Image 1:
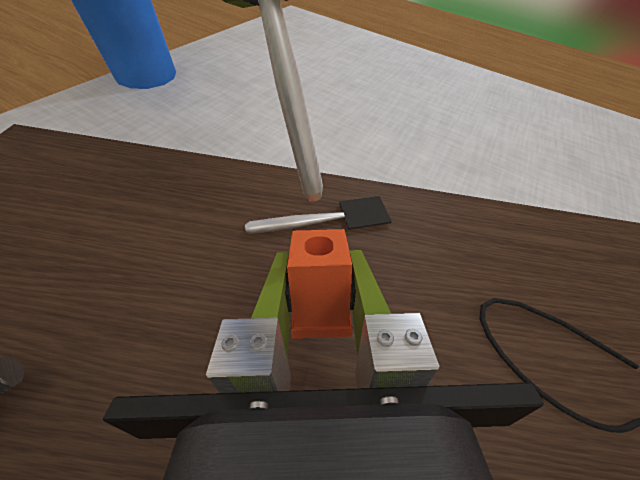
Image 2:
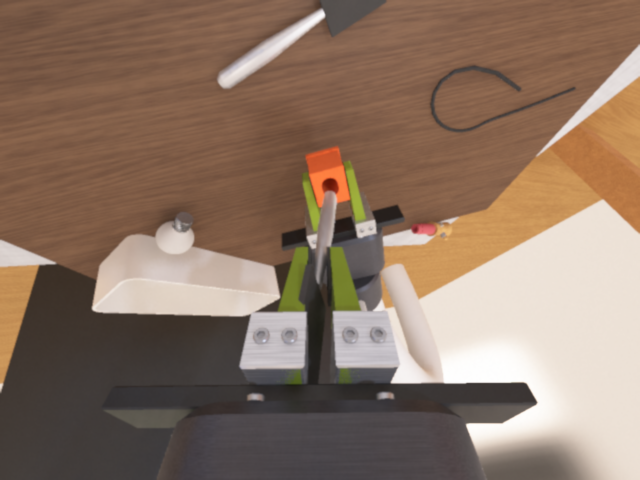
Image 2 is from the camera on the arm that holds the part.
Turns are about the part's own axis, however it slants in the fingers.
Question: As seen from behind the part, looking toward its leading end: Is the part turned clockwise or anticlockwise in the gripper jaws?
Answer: anticlockwise
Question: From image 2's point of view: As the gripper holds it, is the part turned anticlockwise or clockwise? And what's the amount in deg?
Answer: 12° anticlockwise
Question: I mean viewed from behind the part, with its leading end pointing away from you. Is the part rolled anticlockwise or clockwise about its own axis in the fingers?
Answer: anticlockwise
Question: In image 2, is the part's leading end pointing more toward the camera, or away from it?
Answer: away
